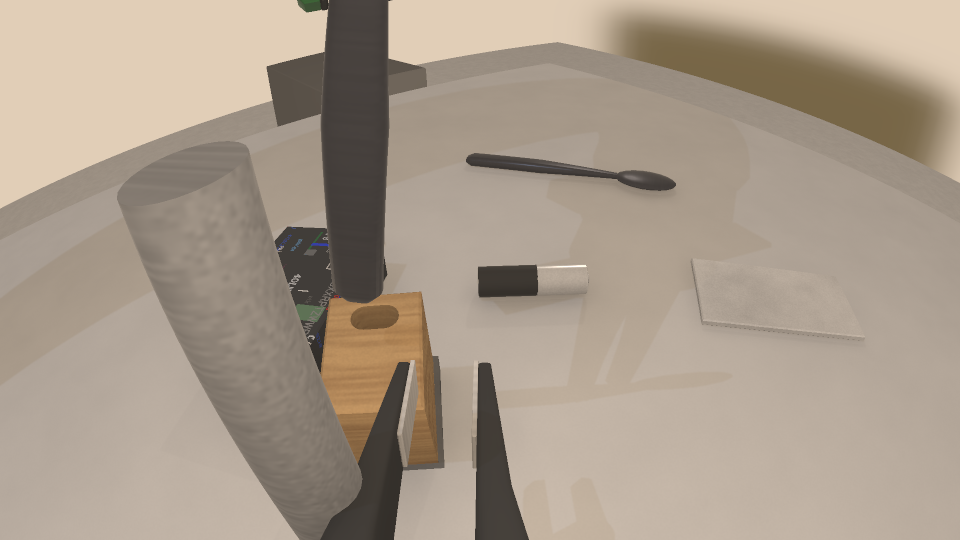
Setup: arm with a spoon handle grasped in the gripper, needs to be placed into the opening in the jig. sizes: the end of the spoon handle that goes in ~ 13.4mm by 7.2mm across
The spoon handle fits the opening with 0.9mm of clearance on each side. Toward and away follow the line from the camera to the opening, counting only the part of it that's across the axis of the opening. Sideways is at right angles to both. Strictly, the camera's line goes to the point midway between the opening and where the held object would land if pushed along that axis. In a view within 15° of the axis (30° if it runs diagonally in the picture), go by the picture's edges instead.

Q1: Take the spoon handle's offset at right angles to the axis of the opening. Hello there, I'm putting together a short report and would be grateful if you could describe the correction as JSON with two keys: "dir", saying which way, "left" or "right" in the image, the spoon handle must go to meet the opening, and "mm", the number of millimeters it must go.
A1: {"dir": "right", "mm": 3}

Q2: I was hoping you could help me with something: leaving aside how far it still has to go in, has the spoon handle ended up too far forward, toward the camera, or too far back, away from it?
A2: forward

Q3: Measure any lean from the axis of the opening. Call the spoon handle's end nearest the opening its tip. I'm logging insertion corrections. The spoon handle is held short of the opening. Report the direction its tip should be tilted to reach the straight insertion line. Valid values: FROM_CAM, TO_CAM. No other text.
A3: TO_CAM

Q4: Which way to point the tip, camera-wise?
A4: Toward the camera.

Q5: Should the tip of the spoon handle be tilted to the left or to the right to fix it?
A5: The tip should be tilted to the right.

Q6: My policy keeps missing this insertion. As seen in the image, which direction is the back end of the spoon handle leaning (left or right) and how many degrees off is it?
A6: Right, 9 degrees

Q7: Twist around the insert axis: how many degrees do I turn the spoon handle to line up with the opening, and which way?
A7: 6°, counterclockwise

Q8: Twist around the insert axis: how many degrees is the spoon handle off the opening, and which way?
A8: 6°, clockwise
